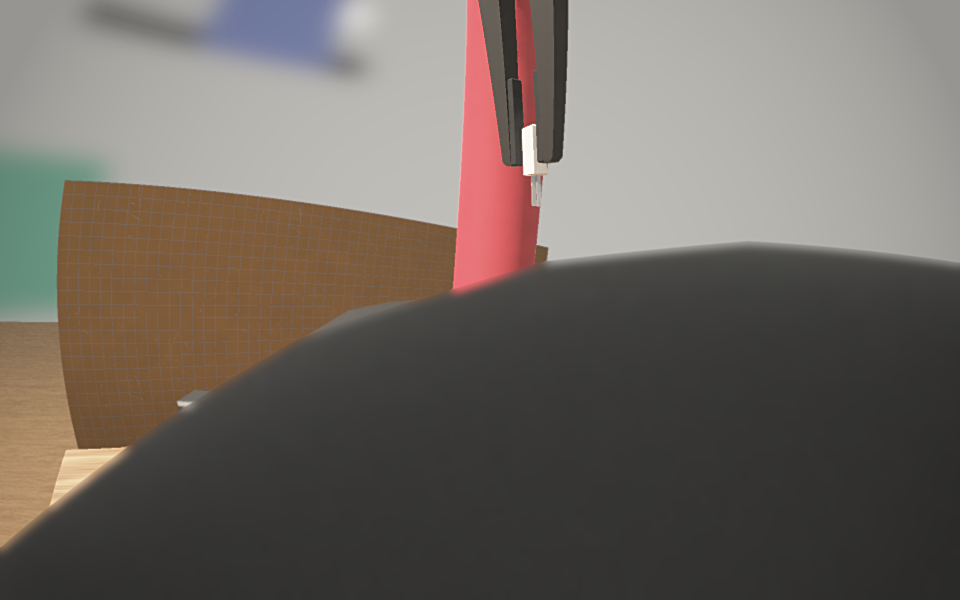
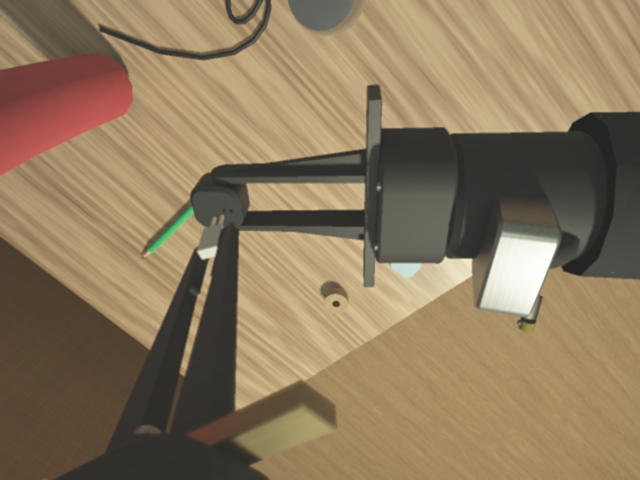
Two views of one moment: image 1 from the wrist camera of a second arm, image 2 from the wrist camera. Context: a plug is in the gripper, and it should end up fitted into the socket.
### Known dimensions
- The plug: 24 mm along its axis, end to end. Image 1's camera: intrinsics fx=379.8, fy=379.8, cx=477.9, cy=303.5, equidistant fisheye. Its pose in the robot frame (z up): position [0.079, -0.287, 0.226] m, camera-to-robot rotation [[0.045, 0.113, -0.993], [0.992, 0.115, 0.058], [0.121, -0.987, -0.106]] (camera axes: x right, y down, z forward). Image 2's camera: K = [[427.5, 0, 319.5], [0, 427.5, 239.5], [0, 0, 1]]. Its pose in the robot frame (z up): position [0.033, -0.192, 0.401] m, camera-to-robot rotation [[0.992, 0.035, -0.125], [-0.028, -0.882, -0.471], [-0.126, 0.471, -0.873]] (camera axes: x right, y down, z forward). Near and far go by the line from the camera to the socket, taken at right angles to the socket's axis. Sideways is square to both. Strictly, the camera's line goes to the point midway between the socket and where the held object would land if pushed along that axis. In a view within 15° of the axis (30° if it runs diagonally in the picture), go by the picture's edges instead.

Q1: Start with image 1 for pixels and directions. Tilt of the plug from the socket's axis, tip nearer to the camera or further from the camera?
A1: further

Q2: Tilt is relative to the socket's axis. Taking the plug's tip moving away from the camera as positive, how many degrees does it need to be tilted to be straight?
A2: -9°

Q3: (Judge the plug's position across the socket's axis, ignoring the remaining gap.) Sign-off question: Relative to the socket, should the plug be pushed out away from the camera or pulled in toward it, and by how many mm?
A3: Out away from the camera, 5.3 mm

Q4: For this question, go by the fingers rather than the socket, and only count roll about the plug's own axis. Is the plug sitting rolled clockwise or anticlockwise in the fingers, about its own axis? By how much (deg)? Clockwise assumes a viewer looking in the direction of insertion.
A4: 21 deg clockwise

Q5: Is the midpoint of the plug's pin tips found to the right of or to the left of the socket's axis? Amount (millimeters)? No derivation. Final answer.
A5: 16.2 mm right
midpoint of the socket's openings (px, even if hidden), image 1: (486, 298)
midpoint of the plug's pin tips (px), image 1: (536, 206)
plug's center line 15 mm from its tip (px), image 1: (534, 156)
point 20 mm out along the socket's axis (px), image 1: (484, 234)
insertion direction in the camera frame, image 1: [0.04, 0.99, 0.11]
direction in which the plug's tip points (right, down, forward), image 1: [0.04, 0.96, 0.27]
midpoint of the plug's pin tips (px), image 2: (218, 217)
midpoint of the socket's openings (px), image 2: (227, 210)
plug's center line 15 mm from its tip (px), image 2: (212, 238)
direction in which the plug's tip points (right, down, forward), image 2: [-0.04, -0.61, 0.79]
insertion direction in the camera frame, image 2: [0.12, -0.61, 0.79]
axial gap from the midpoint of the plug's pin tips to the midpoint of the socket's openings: 27.7 mm
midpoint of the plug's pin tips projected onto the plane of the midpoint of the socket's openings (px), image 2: (236, 183)
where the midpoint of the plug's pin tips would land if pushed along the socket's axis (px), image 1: (539, 299)

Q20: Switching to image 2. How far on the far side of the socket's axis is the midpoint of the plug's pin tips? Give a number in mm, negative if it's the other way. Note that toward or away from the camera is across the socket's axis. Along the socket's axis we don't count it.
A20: -16.9

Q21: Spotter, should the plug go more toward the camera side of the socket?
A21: No

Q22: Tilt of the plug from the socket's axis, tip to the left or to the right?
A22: left

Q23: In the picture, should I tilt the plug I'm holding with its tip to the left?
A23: No
